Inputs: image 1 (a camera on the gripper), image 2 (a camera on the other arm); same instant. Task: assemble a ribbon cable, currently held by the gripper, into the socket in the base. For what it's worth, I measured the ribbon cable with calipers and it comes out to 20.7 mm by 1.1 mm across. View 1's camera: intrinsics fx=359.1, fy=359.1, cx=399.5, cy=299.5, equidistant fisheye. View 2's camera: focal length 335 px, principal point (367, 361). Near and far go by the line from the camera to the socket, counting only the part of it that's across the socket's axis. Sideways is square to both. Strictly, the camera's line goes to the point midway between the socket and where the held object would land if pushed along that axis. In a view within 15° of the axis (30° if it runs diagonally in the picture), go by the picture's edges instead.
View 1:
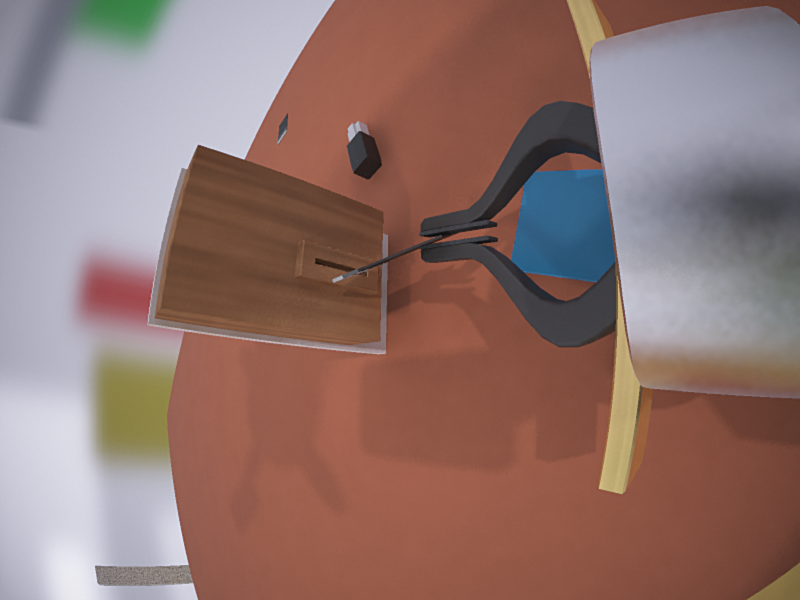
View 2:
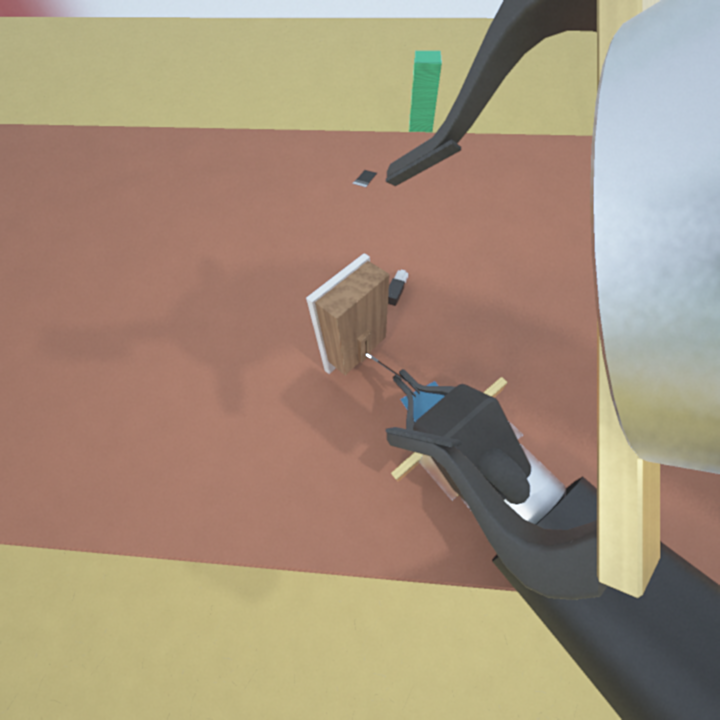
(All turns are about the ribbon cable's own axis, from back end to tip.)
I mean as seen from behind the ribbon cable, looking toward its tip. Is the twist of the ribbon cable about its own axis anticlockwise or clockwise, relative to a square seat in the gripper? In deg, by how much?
Anticlockwise, 15°
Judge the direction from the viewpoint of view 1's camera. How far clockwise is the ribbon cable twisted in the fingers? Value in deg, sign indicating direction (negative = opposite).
-15
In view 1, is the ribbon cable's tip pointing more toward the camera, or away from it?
Away
